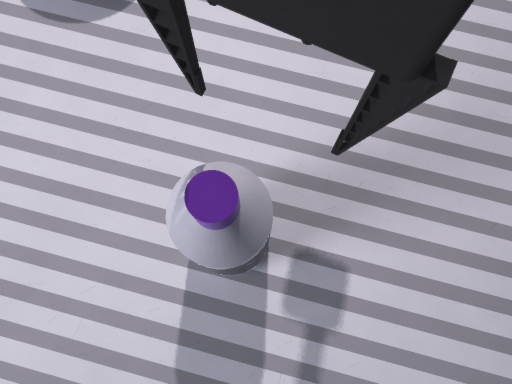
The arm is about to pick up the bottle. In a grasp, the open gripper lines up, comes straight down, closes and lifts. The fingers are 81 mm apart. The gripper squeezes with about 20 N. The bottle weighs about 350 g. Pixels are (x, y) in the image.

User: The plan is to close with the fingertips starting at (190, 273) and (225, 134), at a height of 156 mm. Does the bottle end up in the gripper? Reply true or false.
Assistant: true
